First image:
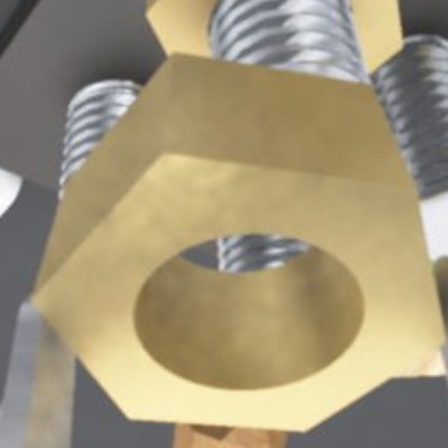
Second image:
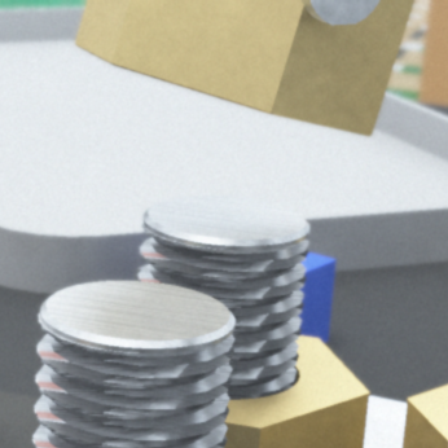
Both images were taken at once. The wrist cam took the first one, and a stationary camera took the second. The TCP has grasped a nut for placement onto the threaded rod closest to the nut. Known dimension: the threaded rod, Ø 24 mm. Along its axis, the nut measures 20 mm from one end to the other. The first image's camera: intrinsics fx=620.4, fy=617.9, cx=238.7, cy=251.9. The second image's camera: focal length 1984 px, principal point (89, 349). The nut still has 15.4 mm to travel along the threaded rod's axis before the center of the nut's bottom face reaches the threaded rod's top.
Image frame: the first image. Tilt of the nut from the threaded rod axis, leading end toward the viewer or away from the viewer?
away
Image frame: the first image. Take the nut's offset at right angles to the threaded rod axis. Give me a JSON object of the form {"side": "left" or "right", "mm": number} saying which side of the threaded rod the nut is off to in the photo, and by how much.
{"side": "left", "mm": 9.0}
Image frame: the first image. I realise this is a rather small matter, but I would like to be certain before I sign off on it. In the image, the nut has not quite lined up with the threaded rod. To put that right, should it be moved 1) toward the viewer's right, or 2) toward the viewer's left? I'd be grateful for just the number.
1
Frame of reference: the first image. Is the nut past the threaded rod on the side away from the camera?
No
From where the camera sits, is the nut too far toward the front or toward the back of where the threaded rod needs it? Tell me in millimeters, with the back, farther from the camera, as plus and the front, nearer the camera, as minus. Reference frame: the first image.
-3.8 mm
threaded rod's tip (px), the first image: (297, 129)
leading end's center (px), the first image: (241, 205)
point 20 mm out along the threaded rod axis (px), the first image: (316, 241)
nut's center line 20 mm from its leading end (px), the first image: (249, 319)
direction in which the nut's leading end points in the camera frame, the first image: [-0.04, -0.66, 0.75]
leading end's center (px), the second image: (220, 90)
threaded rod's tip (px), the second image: (226, 216)
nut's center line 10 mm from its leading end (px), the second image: (241, 21)
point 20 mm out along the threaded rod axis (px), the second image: (237, 73)
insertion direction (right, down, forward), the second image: [-0.05, 0.94, 0.34]
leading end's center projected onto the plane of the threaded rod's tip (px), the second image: (212, 197)
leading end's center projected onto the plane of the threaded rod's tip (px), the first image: (233, 119)
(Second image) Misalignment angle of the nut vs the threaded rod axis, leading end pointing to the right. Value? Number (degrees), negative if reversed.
-13
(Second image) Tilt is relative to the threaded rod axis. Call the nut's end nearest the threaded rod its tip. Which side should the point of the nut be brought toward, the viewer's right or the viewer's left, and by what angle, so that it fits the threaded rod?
The viewer's right, 13°
